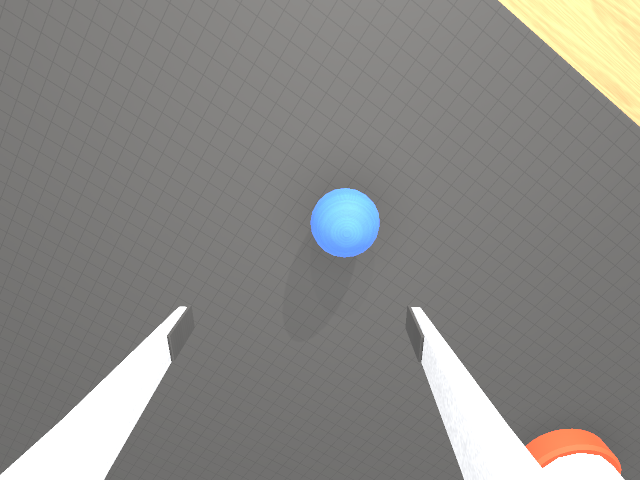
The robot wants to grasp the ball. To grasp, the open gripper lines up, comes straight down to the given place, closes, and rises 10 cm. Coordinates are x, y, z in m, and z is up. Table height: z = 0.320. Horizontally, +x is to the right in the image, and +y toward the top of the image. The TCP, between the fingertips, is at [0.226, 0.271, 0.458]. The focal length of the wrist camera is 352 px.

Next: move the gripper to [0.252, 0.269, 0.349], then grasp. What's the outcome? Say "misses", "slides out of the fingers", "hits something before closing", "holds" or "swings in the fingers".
holds
